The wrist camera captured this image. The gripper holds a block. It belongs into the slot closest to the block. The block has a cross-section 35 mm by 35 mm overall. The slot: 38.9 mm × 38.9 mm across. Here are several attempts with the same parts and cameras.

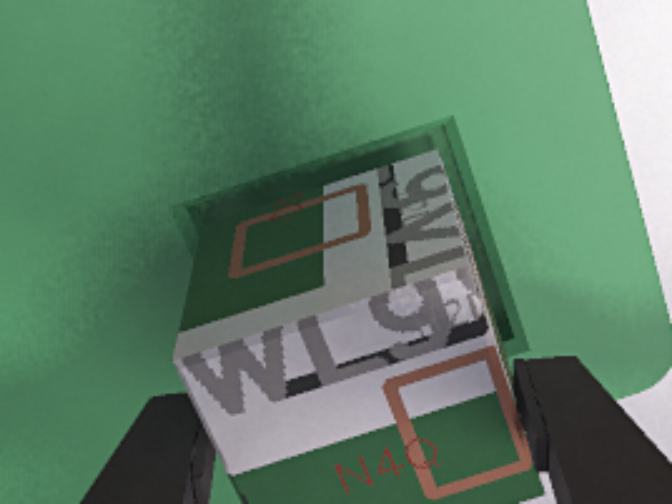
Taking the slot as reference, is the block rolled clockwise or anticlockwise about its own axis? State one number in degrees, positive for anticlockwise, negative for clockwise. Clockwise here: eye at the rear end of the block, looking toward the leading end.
0

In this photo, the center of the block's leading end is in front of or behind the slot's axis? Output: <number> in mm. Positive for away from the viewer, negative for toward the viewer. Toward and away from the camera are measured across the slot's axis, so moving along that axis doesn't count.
0.0

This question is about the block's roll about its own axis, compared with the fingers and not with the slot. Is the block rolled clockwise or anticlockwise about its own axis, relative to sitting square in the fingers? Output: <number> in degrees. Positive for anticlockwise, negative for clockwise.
15

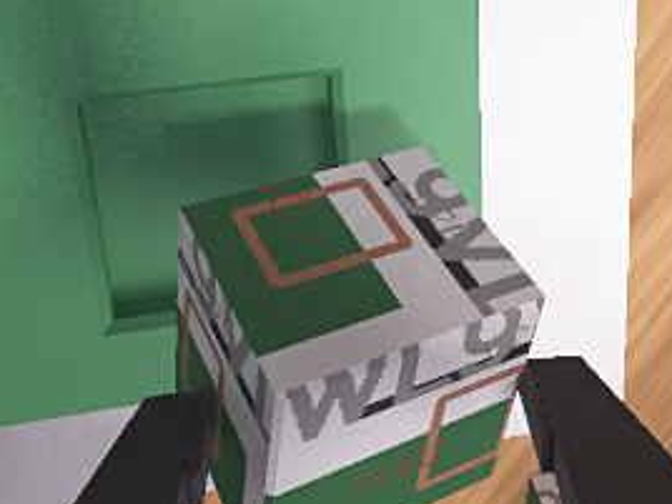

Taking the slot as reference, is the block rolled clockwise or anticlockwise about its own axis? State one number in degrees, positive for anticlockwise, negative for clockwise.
-6

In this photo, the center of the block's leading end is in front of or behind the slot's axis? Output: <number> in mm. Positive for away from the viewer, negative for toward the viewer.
-0.2

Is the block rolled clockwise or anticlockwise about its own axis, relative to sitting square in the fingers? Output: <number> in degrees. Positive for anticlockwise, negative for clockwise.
-10

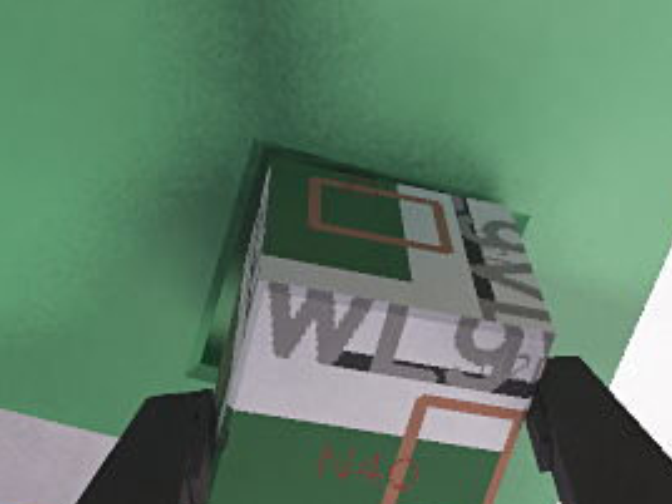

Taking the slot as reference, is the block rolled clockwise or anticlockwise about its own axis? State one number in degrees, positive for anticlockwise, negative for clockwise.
2

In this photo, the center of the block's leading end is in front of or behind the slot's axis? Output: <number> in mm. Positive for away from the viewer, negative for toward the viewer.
-4.5

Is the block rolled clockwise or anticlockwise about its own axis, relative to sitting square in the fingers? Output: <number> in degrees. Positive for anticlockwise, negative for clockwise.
-18

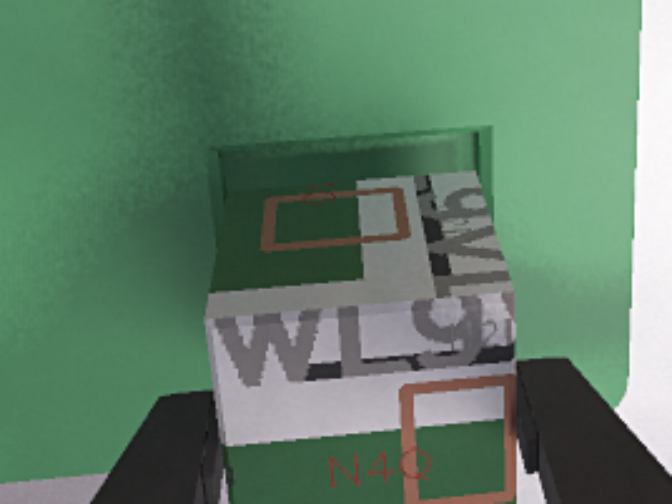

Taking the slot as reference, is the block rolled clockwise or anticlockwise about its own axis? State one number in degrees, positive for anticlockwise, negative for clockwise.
0

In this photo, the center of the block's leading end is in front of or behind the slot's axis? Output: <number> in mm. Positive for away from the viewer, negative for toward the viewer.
0.0

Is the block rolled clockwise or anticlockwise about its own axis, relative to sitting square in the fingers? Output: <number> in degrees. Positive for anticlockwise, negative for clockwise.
0

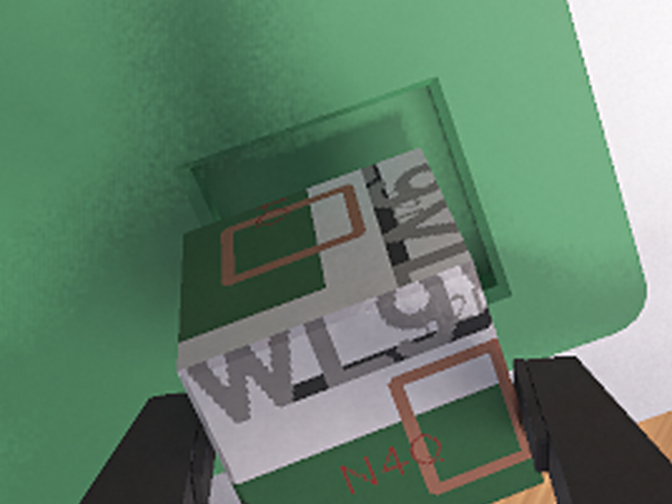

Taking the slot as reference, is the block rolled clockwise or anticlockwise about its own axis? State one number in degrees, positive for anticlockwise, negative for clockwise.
-1

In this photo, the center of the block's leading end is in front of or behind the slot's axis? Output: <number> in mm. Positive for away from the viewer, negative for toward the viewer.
0.8

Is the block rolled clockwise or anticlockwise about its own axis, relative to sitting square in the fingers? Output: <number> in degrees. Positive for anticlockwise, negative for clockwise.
14

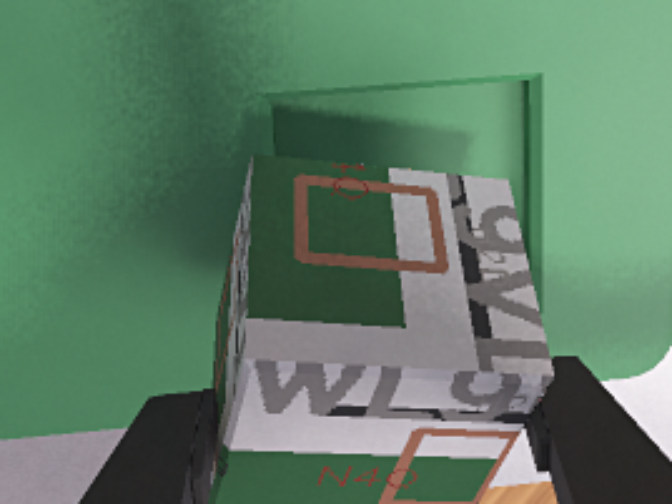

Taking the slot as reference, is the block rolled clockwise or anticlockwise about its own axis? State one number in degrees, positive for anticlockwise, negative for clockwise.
-15

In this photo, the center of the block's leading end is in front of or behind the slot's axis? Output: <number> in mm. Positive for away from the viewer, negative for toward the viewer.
-0.8

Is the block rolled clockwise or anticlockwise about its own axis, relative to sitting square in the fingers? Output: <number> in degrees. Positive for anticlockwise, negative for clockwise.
-15
